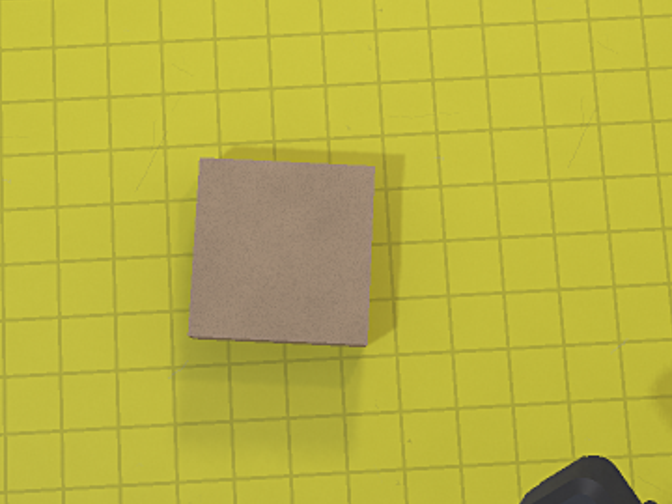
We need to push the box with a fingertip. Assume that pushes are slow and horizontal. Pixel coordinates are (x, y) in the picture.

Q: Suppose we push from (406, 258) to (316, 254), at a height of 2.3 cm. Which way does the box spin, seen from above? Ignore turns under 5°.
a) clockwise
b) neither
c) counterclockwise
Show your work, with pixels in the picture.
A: In the picture, it goes mostly left.
The center of mass is at (283, 253).
The push's line passes through the center of mass.
Pushing left, through the center of mass, slides it with almost no turn.
Answer: b
